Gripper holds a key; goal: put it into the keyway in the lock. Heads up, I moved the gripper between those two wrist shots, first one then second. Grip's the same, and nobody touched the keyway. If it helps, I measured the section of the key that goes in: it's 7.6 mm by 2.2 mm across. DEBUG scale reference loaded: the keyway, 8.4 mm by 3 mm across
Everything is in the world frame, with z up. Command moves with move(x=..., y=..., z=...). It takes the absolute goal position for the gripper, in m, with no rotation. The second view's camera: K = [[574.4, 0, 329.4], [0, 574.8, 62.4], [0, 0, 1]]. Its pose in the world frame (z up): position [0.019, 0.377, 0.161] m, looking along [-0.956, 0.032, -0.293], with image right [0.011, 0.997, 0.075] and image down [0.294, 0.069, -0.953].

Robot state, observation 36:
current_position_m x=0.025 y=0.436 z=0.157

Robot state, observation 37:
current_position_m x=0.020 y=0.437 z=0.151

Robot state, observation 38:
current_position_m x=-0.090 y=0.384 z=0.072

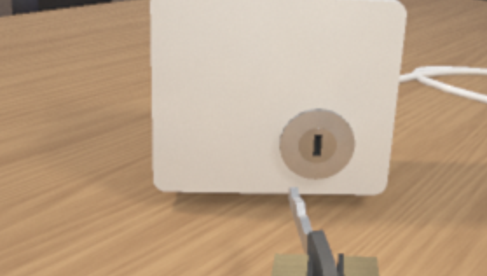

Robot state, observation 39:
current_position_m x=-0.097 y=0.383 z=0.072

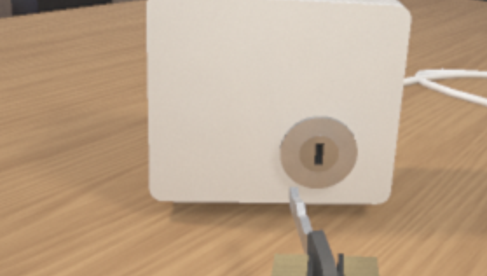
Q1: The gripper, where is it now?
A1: x=-0.097 y=0.383 z=0.072
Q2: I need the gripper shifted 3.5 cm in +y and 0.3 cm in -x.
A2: move(x=-0.100, y=0.418, z=0.072)
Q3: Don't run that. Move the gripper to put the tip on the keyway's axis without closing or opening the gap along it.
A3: move(x=-0.098, y=0.393, z=0.072)
